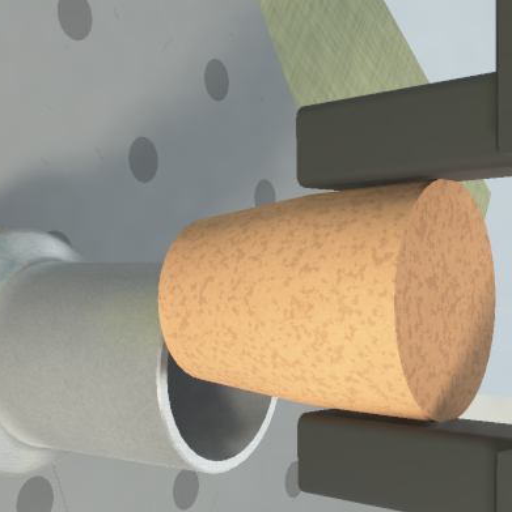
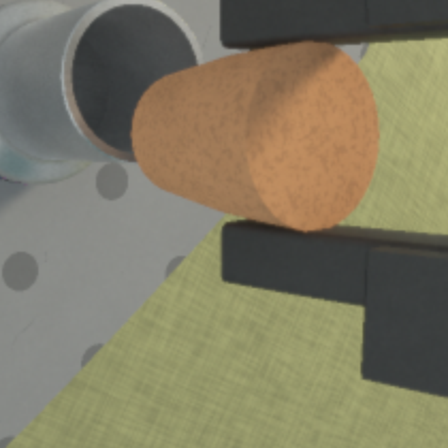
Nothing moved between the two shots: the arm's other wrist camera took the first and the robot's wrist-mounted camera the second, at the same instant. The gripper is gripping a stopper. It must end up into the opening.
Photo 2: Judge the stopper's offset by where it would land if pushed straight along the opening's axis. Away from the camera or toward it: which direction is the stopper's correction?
Toward the camera.
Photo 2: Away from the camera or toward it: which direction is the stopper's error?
Away from the camera.
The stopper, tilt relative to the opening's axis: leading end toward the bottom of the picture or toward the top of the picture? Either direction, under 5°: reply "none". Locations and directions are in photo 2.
none
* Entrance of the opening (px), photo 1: (225, 367)
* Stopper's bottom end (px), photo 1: (209, 299)
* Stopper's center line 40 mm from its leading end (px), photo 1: (427, 300)
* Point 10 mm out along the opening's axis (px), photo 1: (272, 370)
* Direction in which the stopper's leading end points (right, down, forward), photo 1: [-0.78, -0.02, 0.62]
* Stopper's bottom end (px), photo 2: (182, 133)
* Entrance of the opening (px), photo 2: (138, 78)
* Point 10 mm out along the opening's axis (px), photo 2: (163, 75)
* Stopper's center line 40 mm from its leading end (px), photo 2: (305, 135)
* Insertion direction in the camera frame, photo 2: [-0.52, -0.01, 0.86]
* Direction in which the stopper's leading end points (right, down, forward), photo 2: [-0.52, -0.03, 0.85]
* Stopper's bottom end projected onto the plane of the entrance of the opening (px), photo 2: (174, 133)
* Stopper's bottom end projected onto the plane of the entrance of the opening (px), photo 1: (194, 299)
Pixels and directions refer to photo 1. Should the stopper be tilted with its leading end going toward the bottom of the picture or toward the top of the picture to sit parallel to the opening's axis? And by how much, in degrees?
Up, 1°
